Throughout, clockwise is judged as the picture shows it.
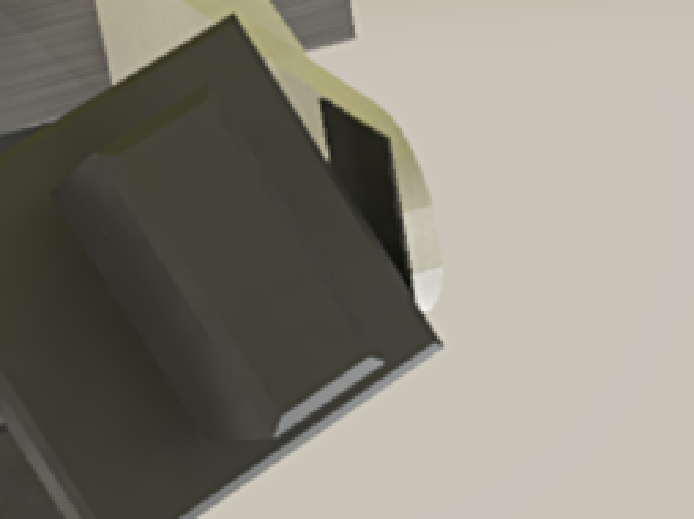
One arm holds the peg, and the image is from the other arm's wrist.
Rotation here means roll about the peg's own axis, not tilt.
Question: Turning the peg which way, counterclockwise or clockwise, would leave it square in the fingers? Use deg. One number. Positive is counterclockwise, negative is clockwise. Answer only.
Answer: -16
